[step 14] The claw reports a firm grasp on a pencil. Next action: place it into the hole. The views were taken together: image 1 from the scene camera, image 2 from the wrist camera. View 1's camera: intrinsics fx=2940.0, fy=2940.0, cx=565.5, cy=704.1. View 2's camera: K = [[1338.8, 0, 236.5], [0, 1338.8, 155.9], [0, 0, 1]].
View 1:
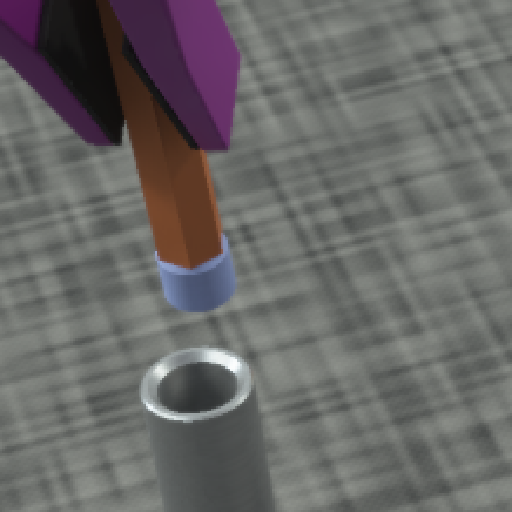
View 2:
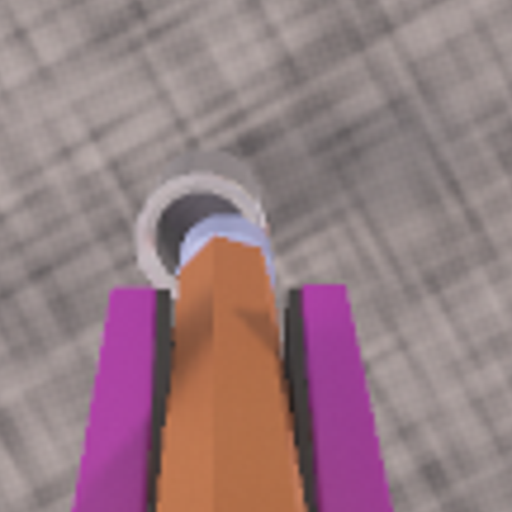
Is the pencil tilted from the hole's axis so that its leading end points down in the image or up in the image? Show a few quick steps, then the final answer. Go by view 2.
Leading end at (226, 256)
50 mm back along its center line: (231, 429)
If it were straight, that would be at (226, 356)
The difference has a component of 74.3 px down in the image
At about 12.67 px/mm, that's 74.3 / 12.67 = 5.9 mm
Its tail end leans asin(5.9 / 50) = 7° that way, so its leading end points up in the image
=> Up
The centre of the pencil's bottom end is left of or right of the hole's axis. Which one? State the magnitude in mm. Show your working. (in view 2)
Leading end at (226, 256), hole at (201, 240)
Gap along the axis ≈ 16.8 mm
Pushed straight in, it lands at (226, 236)
Its miss has a component of 24.6 px right
Scale that way ≈ 7.87 px/mm
Offset = 24.6 / 7.87 = 3.1 mm
=> Right, 3.1 mm
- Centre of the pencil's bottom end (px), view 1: (201, 291)
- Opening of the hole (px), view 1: (196, 381)
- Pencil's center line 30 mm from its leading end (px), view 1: (165, 135)
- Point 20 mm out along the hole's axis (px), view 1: (176, 274)
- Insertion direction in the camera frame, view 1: [0.05, 0.69, 0.72]
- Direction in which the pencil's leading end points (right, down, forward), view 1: [0.07, 0.60, 0.79]
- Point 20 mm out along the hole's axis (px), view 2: (198, 265)
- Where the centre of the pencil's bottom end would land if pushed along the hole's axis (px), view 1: (217, 381)
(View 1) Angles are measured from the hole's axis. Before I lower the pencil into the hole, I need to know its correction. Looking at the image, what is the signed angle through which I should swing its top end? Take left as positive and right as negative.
-2°
